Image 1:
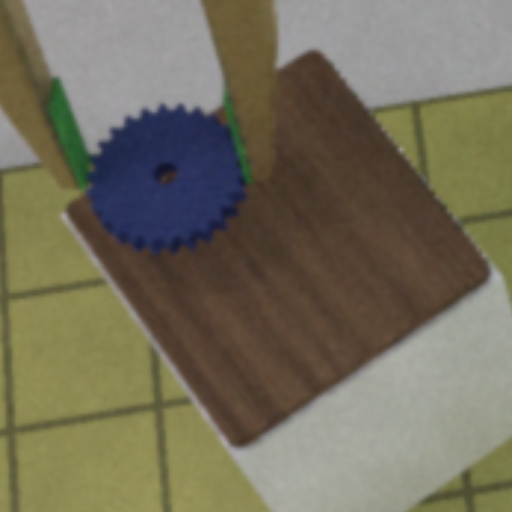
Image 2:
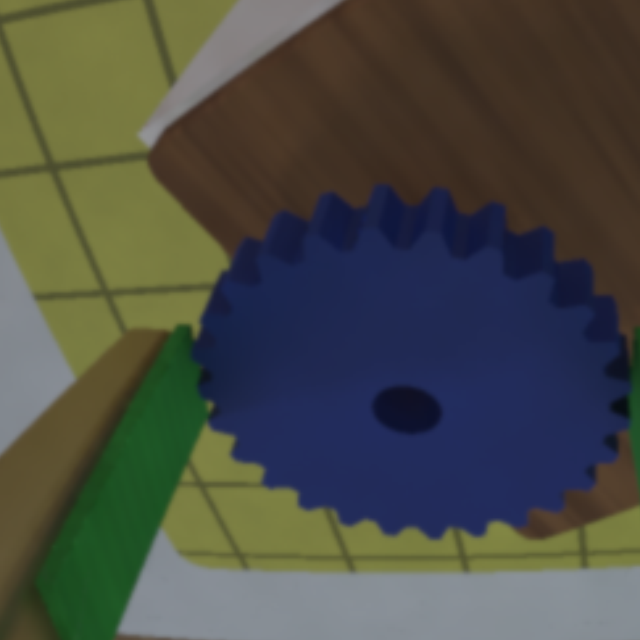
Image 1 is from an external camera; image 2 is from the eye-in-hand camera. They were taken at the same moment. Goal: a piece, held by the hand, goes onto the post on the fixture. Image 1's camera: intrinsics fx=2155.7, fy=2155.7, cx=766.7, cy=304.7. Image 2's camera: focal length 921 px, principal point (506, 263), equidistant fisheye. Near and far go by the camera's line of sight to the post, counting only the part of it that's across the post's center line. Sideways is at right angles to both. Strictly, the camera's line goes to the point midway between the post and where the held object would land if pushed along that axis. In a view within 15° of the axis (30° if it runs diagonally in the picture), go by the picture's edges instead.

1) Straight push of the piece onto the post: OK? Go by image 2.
Yes. It's lined up and straight, so guide it straight on.

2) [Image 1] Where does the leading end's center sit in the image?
(171, 183)

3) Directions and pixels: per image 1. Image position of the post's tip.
(171, 184)

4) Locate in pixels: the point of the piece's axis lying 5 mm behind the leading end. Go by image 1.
(167, 176)

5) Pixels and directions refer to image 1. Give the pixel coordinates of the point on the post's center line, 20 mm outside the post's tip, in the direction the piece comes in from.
(153, 153)

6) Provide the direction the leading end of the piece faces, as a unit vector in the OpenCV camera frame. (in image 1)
[0.01, 0.39, 0.92]

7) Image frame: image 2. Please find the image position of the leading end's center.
(414, 363)

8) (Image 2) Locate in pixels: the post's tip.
(413, 359)

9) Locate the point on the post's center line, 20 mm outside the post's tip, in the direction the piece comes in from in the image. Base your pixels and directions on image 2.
(390, 502)

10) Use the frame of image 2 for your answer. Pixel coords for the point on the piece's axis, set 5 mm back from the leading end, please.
(409, 395)

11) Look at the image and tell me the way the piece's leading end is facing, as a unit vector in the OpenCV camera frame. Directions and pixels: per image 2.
[0.04, -0.61, 0.79]

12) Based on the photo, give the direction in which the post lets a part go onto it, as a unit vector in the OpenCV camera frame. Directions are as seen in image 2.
[0.04, -0.61, 0.79]

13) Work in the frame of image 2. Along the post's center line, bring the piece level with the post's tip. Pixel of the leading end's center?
(415, 360)

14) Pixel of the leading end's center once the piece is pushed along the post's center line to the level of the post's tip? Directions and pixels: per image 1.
(171, 184)
